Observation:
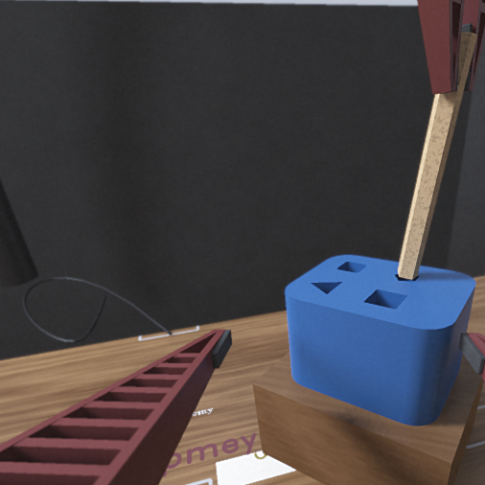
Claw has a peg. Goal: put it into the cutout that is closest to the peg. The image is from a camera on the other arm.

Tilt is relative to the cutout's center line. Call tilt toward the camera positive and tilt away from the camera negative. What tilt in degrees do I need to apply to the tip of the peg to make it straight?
+2°

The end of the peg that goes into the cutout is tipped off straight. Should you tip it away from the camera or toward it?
toward

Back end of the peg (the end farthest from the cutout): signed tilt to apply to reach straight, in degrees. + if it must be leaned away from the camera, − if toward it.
2°

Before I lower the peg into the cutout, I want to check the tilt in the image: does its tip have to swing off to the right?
Yes
